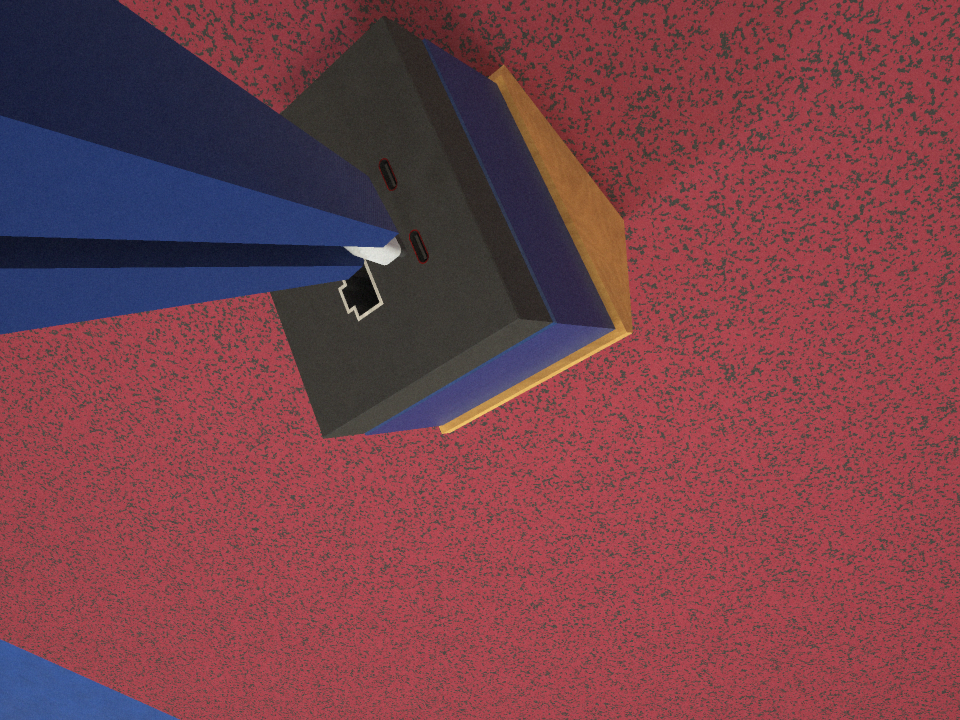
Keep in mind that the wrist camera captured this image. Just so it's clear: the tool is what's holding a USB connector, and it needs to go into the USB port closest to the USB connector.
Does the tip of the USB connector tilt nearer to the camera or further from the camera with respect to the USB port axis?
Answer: Further

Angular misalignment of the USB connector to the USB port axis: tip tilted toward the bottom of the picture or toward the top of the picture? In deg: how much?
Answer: Down, 5°

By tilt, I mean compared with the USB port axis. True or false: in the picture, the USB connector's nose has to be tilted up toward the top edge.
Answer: True

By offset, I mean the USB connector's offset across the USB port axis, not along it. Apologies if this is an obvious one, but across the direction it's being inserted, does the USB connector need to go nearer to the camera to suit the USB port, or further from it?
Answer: nearer

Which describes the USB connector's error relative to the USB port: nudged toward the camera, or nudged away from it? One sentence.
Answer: It's nudged away from the camera.

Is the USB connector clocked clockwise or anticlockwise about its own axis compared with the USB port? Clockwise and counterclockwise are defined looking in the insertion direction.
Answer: Anticlockwise

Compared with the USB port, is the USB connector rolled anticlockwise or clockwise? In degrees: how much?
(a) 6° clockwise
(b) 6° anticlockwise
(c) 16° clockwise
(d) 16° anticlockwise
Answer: b

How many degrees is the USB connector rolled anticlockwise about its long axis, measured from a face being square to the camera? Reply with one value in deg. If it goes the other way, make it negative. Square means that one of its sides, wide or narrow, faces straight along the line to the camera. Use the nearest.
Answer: -36

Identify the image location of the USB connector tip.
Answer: (397, 242)

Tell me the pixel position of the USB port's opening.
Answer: (418, 246)

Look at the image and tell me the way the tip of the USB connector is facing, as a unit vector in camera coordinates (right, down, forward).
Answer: [0.42, 0.06, 0.90]

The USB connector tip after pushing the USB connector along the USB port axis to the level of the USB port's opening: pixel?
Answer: (414, 245)
